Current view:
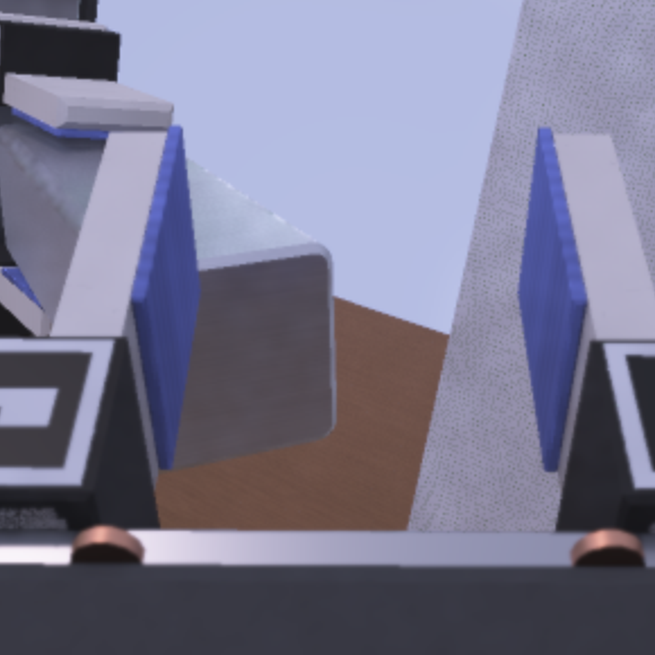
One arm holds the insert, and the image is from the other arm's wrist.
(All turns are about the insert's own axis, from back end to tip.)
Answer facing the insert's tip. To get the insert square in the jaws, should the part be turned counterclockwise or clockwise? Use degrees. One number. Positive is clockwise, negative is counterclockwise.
10
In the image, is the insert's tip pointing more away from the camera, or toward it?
Toward
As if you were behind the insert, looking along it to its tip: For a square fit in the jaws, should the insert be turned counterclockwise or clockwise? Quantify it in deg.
Counterclockwise, 10°
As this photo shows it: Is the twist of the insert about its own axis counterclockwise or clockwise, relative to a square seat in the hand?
Counterclockwise
